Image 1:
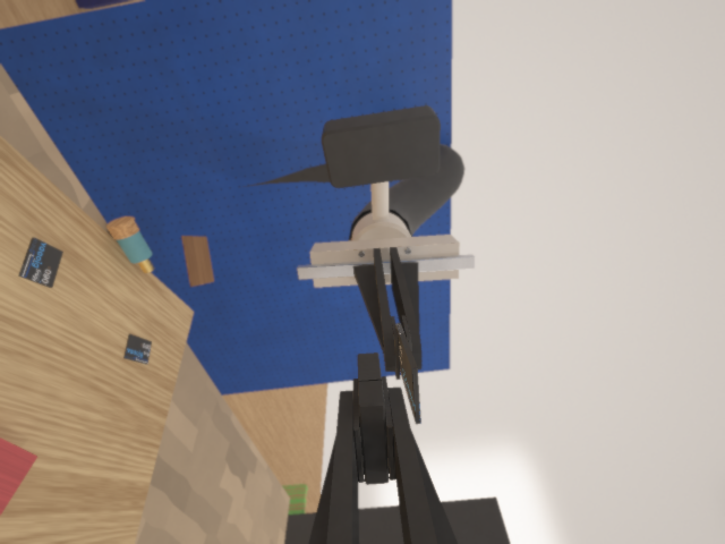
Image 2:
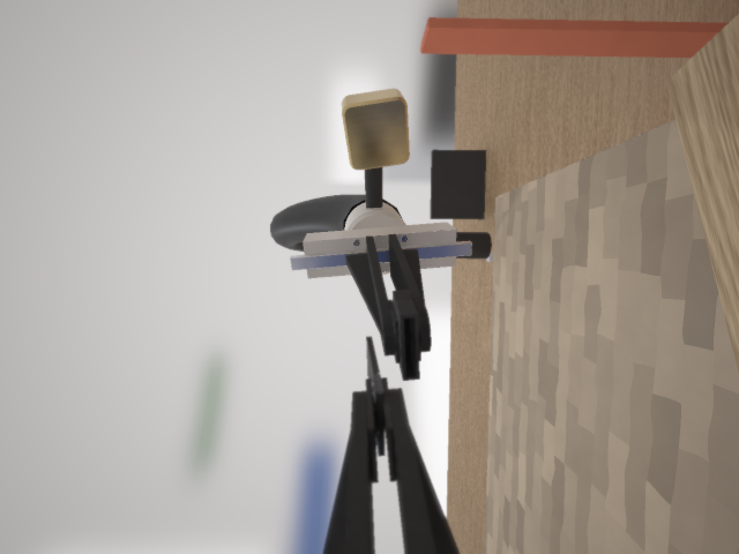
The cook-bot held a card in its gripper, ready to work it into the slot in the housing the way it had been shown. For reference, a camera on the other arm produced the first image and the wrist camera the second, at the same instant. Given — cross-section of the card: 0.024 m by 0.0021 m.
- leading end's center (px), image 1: (416, 397)
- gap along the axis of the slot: 0.02 cm
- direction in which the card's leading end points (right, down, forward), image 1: [0.08, 0.33, -0.94]
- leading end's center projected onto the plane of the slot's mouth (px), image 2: (369, 363)

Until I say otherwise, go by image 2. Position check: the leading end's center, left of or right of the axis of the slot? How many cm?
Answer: 1.62 cm left

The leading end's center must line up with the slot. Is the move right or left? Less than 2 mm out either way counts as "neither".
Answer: right

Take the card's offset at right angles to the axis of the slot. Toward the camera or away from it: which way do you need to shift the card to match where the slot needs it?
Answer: Toward

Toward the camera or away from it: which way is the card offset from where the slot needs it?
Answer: Away
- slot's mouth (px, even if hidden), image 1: (370, 389)
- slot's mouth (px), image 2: (410, 348)

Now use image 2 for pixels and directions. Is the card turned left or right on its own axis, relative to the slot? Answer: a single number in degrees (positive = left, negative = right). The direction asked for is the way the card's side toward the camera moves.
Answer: -2.6

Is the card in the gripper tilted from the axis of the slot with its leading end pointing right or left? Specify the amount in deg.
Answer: 2.9 degrees left

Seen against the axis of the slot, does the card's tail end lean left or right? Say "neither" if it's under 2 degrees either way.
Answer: right
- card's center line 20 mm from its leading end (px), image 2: (376, 398)
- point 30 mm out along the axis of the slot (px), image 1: (367, 342)
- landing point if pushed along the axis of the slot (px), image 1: (416, 397)
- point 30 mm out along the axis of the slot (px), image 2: (427, 403)
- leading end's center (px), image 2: (369, 363)
